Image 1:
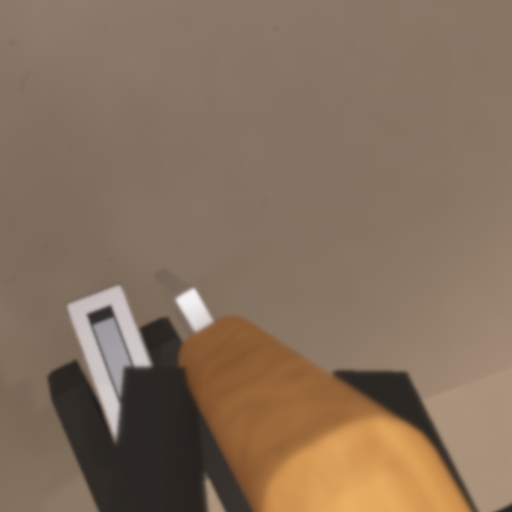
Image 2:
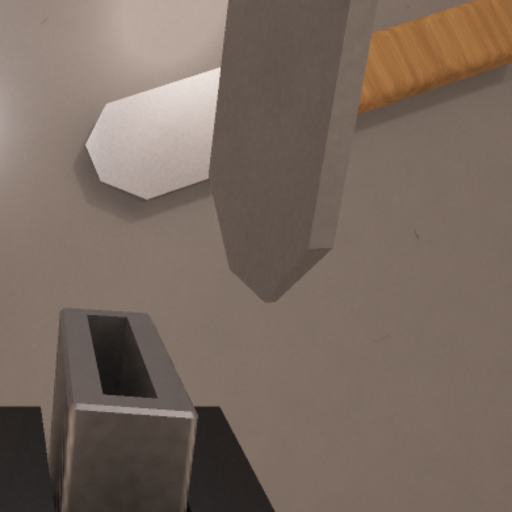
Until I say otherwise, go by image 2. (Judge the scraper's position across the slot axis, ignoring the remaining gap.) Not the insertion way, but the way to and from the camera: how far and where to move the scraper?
6.0 mm closer to the camera

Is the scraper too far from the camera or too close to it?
Too far from the camera, by 6.0 mm.

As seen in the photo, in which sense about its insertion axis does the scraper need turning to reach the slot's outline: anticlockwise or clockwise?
clockwise

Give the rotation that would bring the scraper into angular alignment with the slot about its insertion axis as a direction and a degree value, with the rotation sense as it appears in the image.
clockwise 10 deg

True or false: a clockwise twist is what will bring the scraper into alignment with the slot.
True

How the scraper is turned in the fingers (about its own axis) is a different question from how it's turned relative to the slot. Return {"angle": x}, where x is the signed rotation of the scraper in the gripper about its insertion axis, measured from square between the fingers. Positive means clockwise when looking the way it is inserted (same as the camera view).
{"angle": -32}

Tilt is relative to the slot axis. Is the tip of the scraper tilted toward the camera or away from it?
away

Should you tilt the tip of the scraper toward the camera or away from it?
toward

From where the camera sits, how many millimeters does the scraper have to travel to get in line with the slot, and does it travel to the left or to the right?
12.0 mm, to the left
